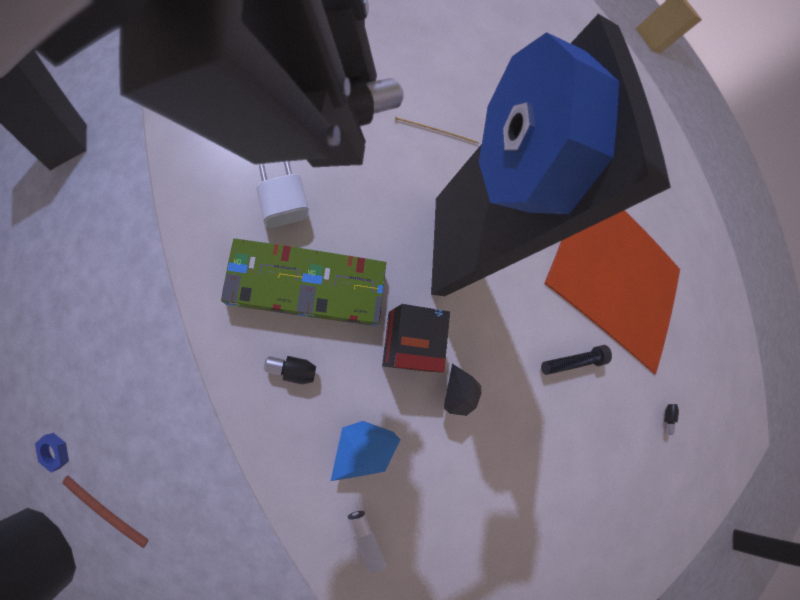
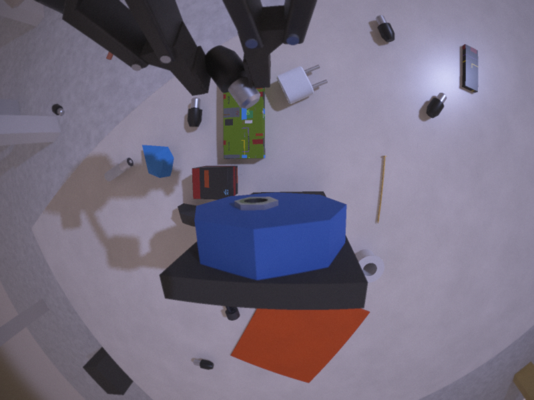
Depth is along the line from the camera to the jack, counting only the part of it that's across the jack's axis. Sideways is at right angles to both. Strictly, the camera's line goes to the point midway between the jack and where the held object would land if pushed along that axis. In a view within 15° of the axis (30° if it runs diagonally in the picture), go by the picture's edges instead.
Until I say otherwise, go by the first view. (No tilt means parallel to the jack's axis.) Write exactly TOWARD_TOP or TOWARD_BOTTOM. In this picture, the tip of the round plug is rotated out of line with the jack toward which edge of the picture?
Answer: TOWARD_TOP

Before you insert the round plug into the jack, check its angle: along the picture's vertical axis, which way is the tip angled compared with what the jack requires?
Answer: Up

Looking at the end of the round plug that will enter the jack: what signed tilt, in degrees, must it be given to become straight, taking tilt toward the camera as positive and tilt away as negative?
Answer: 24°

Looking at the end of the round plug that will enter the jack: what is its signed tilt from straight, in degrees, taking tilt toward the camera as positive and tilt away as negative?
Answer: -24°

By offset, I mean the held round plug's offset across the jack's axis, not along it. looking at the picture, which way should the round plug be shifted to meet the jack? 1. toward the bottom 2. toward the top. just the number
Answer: 1

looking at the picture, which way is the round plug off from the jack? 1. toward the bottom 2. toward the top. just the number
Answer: 2

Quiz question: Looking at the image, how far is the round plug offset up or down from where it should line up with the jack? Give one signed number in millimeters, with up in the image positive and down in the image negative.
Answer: +1 mm
